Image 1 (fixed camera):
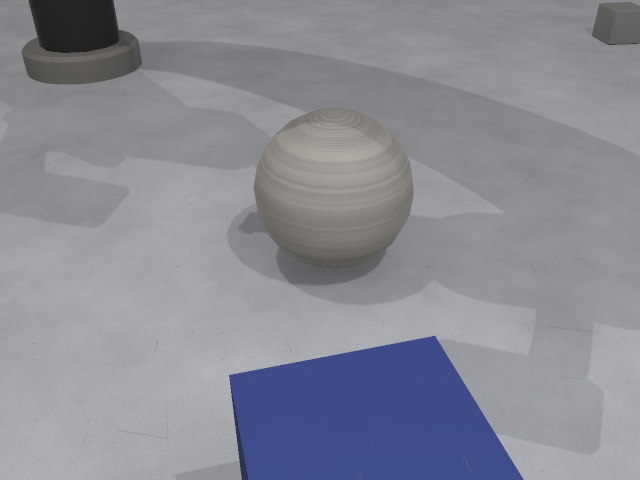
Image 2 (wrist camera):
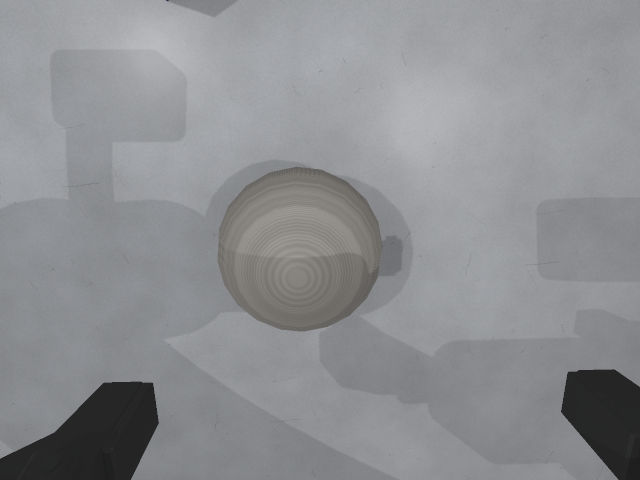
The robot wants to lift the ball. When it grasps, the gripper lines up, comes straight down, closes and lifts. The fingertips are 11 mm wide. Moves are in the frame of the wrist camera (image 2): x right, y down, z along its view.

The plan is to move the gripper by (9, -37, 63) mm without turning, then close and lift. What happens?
A finger hits the ball on the way in.

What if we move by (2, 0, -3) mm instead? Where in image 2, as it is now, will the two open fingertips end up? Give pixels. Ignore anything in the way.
(159, 408) and (580, 397)

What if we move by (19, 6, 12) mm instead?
(252, 407) and (612, 397)
